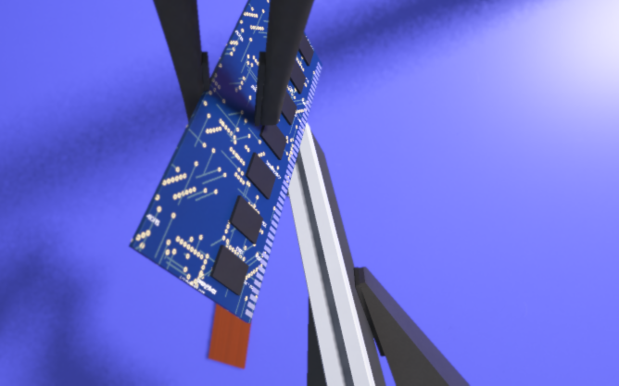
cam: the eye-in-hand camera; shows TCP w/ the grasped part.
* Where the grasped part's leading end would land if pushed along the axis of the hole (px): [302, 181]
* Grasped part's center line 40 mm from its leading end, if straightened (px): [248, 113]
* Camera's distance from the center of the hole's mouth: 14.1 cm
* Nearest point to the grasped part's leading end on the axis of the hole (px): [311, 257]

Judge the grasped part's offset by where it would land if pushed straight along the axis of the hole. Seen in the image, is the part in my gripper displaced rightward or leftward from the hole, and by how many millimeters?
Leftward, 3.8 mm

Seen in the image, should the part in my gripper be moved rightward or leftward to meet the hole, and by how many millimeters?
Rightward, 3.8 mm
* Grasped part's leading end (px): [291, 168]

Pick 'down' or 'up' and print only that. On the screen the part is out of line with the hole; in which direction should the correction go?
down

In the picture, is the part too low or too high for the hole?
It's too high in the picture.
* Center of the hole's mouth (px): [321, 264]
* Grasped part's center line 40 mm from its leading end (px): [231, 90]

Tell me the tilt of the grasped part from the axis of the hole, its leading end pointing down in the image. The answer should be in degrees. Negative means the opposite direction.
14

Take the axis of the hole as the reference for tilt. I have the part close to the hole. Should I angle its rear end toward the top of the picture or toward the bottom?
Bottom

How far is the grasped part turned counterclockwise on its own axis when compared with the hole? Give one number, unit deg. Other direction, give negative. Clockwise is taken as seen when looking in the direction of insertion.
-21

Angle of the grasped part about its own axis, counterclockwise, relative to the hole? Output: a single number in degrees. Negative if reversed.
-21

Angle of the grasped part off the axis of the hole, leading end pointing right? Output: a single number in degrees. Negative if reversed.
8

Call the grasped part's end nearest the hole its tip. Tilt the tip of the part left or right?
Left

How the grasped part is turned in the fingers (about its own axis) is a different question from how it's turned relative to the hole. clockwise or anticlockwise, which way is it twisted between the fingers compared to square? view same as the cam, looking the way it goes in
clockwise

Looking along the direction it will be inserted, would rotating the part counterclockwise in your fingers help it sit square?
Yes
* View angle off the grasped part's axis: 43°
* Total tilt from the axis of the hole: 16°
